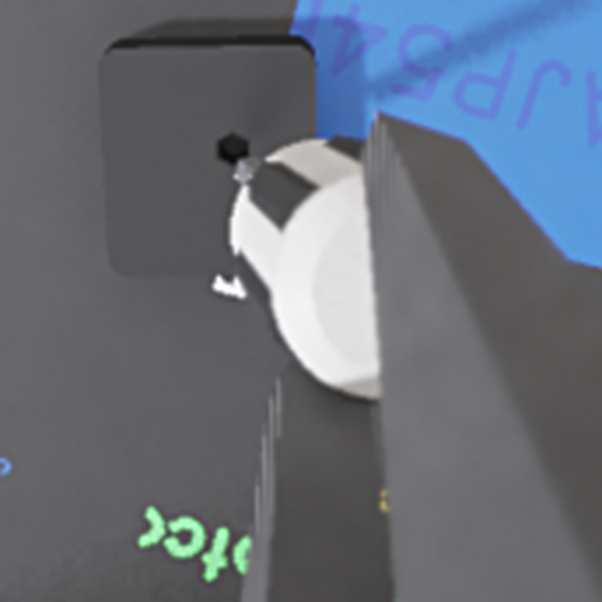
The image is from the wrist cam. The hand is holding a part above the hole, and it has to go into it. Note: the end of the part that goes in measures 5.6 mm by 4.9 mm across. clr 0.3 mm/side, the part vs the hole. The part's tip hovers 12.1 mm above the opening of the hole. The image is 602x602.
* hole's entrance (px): [233, 151]
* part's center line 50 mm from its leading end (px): [297, 210]
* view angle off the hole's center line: 18 degrees
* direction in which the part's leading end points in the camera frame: [-0.15, 0.03, 0.99]
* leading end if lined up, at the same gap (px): [229, 172]
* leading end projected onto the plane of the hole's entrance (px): [253, 150]
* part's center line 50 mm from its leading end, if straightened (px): [235, 289]
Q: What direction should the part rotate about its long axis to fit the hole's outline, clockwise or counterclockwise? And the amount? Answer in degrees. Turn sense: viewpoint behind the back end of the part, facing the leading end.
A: Hard to tell from this view: probably between 2 degrees counterclockwise and 31 degrees counterclockwise. I'd look again from closer, or from another side.
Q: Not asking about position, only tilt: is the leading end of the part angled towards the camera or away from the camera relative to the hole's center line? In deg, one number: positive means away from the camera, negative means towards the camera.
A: 14
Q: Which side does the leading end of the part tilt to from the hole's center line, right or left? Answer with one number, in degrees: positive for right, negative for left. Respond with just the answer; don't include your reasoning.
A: -8
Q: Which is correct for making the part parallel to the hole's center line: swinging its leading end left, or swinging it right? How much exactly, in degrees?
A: right, 8 degrees
